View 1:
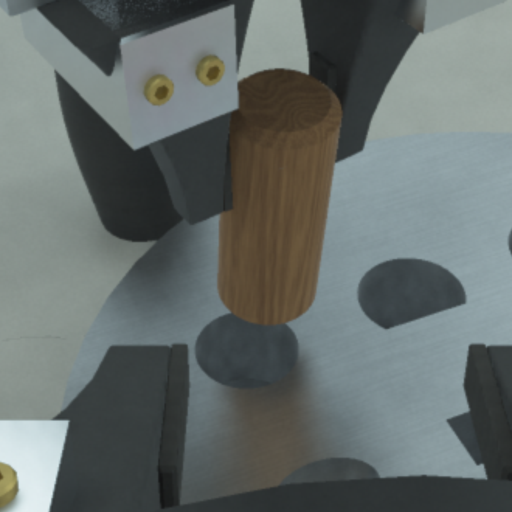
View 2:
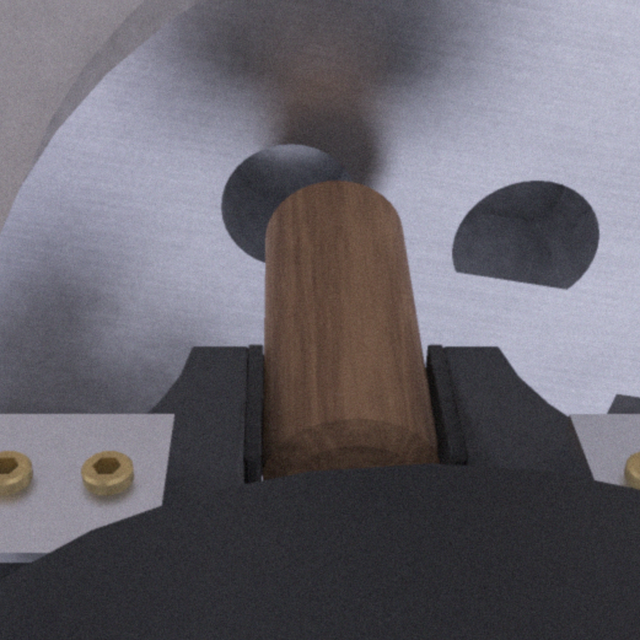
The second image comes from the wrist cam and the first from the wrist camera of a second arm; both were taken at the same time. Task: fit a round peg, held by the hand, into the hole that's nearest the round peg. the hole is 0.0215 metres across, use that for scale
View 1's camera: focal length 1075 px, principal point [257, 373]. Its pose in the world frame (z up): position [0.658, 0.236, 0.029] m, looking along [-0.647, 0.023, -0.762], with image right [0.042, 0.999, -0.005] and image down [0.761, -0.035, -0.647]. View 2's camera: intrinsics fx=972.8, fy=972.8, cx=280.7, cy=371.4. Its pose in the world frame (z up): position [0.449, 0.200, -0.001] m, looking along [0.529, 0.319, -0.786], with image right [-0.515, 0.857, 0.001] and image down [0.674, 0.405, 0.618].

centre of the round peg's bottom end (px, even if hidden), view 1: [266, 292]
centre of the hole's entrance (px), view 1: [246, 348]
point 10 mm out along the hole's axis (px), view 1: [246, 315]
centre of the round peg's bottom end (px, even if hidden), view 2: [333, 231]
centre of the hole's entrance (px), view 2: [290, 208]
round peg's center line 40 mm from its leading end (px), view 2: [348, 434]
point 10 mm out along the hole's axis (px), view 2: [290, 241]
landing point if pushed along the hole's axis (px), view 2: [330, 195]
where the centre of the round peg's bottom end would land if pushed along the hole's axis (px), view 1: [266, 329]

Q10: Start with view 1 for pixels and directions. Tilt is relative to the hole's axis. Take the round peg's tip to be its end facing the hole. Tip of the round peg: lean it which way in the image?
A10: Right

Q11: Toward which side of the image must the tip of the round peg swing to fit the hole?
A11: Right

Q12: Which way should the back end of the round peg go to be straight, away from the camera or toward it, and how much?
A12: Away from the camera, 4 degrees.

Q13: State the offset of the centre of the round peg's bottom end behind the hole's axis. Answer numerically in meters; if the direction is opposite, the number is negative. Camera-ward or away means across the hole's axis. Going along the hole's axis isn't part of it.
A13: 0.0052

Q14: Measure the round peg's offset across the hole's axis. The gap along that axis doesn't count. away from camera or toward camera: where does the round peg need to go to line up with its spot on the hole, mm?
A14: toward camera, 5.2 mm
